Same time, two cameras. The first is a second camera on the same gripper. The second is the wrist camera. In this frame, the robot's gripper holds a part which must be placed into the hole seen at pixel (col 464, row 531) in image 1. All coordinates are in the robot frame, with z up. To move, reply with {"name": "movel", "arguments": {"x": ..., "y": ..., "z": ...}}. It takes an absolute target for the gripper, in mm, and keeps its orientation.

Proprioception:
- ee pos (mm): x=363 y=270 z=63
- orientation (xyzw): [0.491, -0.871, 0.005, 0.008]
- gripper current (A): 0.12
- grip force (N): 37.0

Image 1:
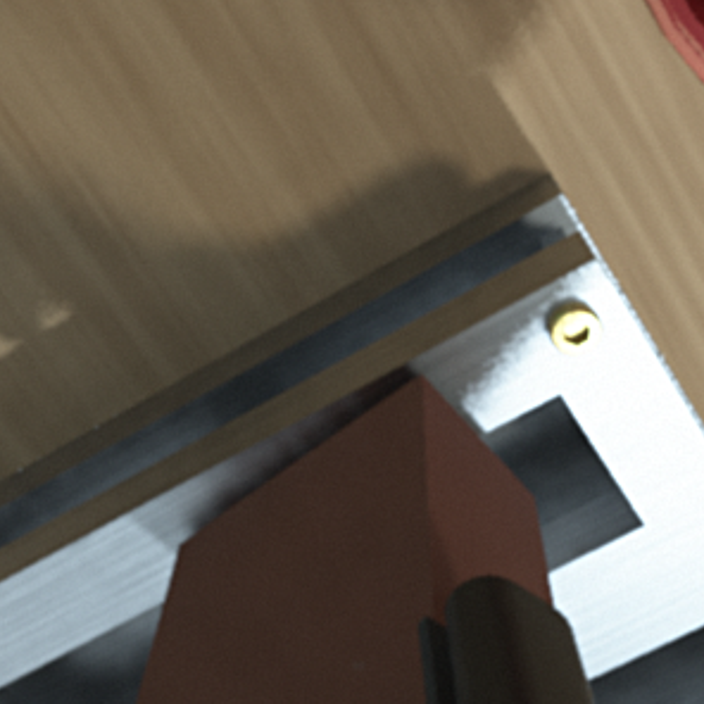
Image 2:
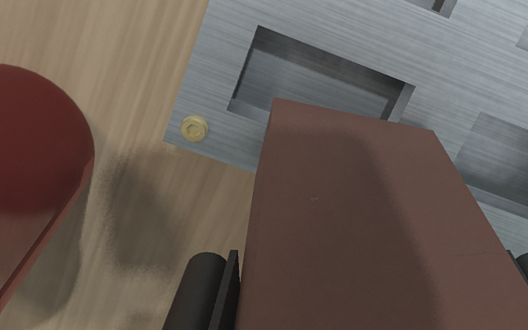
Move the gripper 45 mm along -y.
{"name": "movel", "arguments": {"x": 363, "y": 225, "z": 63}}
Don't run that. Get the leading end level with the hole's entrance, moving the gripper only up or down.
{"name": "movel", "arguments": {"x": 363, "y": 270, "z": 61}}
